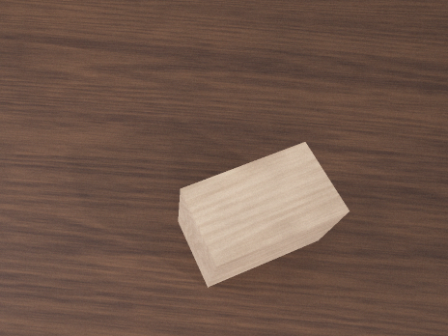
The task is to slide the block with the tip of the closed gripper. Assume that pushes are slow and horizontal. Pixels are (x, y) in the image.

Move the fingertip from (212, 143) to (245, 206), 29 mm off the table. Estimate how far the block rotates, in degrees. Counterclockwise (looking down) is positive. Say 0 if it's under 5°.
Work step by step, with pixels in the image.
In the image, it goes mostly down.
The center of mass is at (254, 216).
The push's line passes through the center of mass.
Pushing down, through the center of mass, slides it with almost no turn.
Answer: 0
